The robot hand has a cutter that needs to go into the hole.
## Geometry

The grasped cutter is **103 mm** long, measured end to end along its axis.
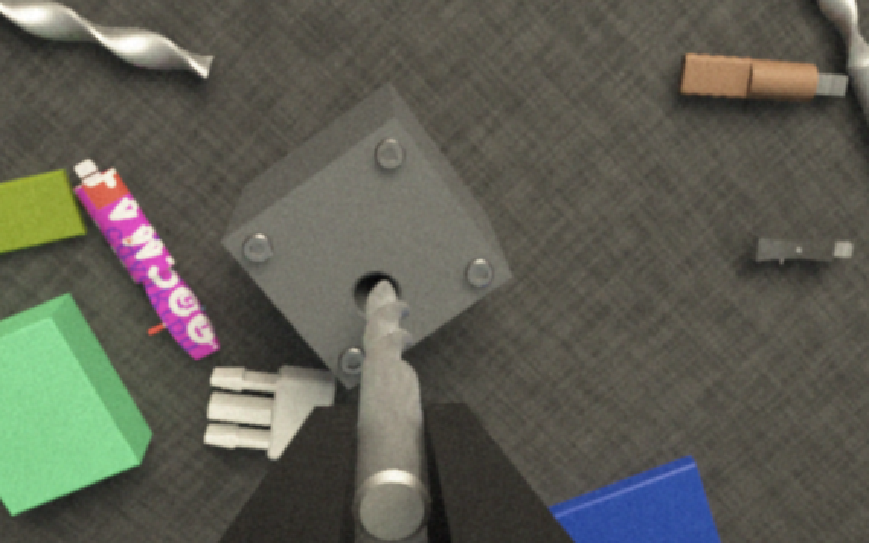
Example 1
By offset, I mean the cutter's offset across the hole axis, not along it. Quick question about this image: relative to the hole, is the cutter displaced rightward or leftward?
It's displaced rightward.
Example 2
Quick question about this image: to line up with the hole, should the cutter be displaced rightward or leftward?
It should be displaced leftward.
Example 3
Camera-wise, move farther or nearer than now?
Farther
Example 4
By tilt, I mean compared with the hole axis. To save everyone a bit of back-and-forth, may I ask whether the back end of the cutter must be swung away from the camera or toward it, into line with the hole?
Away
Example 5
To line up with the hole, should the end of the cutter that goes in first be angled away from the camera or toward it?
toward
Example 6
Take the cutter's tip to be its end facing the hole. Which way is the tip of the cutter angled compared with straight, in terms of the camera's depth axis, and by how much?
Away from the camera, 7.6°
